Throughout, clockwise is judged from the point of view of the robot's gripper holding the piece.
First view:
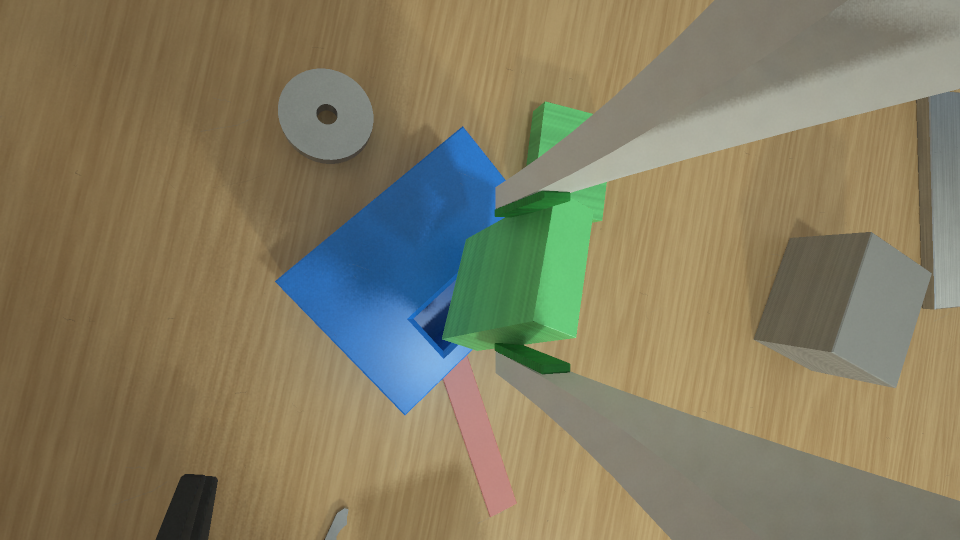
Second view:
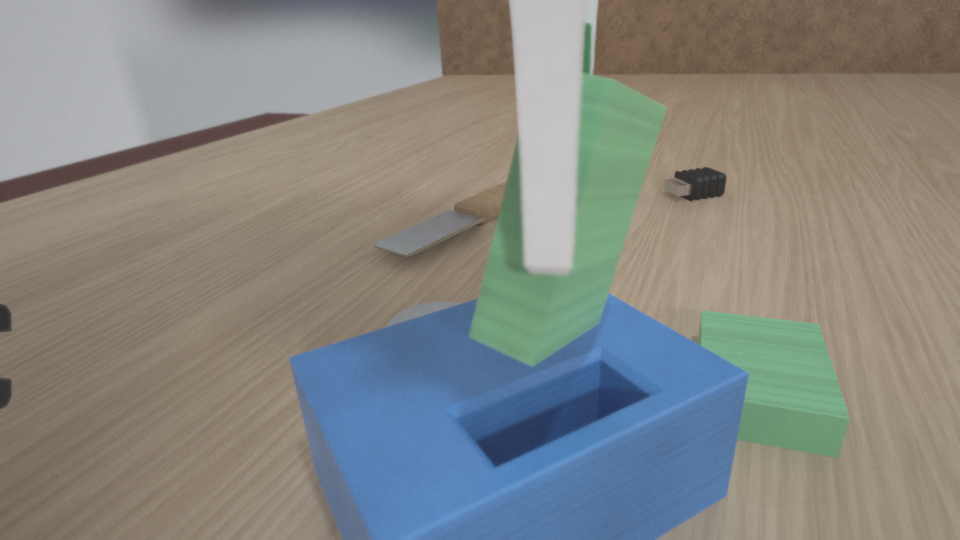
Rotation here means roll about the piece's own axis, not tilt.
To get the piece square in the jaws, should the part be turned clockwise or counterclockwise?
Counterclockwise

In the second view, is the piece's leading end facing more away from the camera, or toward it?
Away

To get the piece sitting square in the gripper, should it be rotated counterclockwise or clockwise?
Counterclockwise
